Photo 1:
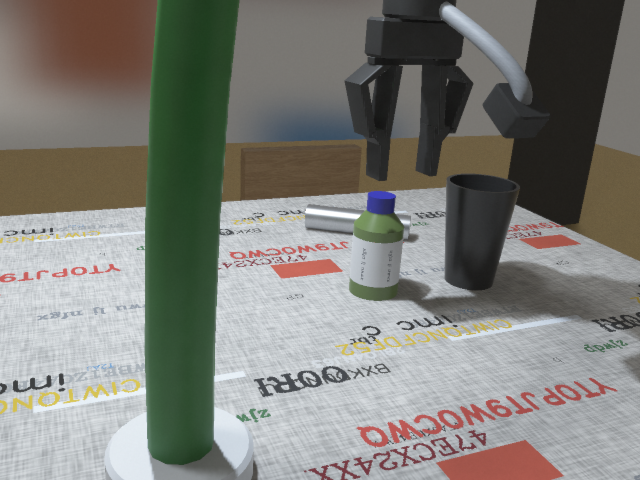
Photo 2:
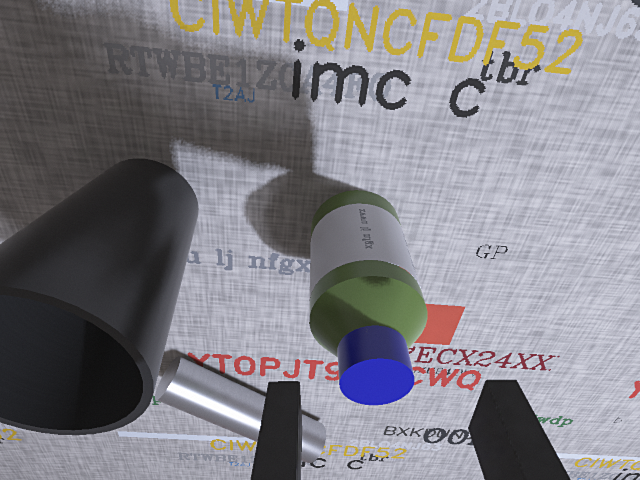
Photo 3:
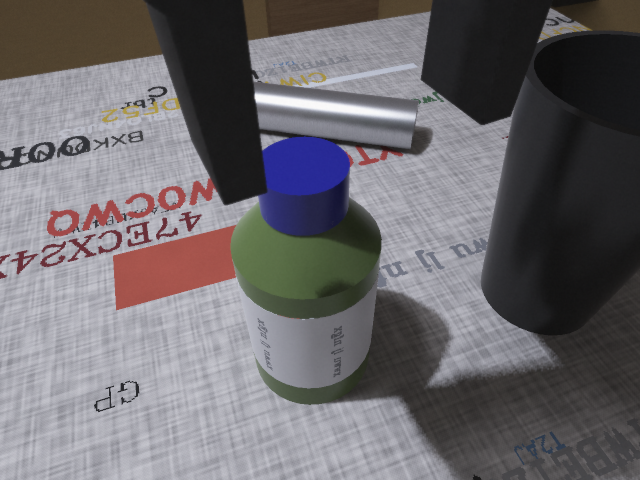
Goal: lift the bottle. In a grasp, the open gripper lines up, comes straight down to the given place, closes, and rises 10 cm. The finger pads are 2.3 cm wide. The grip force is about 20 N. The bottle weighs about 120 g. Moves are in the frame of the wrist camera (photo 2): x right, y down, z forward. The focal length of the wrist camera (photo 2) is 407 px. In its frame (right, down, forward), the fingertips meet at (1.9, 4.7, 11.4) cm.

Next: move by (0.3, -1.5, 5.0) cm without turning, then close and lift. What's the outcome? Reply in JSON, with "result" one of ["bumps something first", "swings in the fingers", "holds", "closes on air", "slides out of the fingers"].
{"result": "holds"}
